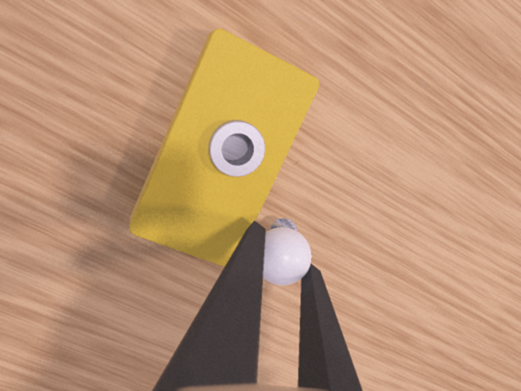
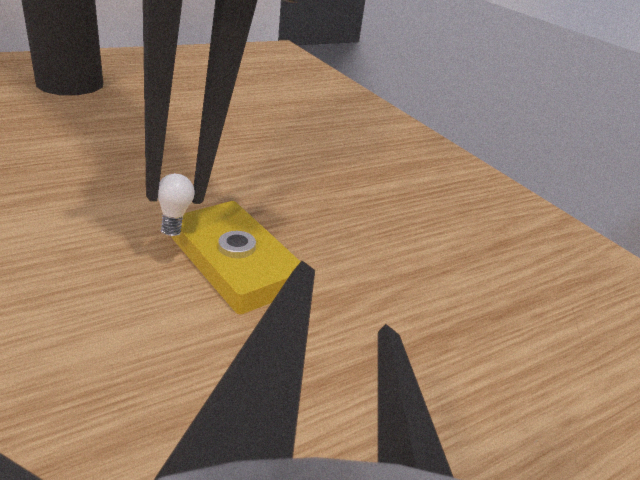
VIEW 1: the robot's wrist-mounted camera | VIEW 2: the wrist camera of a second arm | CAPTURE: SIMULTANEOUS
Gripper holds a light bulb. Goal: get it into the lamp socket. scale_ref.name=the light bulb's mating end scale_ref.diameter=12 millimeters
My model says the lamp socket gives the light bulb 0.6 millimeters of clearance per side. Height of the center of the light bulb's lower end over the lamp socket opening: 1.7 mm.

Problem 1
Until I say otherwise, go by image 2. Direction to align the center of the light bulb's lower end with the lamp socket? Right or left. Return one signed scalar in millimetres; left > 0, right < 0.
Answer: -39.3
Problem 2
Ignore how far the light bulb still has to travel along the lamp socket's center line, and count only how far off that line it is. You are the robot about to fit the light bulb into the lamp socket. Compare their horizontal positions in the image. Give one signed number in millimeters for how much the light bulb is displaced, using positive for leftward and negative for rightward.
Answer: +39.3 mm
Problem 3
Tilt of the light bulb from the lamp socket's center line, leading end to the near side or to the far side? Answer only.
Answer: Near side
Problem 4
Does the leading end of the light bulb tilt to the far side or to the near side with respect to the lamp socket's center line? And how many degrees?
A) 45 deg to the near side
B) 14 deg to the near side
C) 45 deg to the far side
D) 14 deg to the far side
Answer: B
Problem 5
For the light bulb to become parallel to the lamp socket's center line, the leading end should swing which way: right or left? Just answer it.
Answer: Right
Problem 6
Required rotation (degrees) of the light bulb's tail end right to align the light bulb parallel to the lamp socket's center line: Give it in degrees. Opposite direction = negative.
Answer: -8
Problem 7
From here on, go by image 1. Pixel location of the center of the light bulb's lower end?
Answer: (283, 230)
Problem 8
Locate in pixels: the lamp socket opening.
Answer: (237, 149)
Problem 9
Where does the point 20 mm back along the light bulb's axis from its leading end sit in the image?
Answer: (282, 250)
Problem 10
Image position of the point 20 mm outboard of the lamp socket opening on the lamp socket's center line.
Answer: (247, 159)
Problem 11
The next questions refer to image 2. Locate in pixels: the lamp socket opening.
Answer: (237, 240)
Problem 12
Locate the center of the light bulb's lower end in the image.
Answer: (170, 232)
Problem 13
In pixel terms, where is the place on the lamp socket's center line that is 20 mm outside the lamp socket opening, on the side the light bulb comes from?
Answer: (238, 212)
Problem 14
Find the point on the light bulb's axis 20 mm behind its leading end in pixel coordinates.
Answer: (174, 201)
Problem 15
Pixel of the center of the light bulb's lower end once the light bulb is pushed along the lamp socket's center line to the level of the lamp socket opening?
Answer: (170, 235)
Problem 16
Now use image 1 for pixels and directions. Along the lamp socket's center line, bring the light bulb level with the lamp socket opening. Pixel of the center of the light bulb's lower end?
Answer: (282, 229)
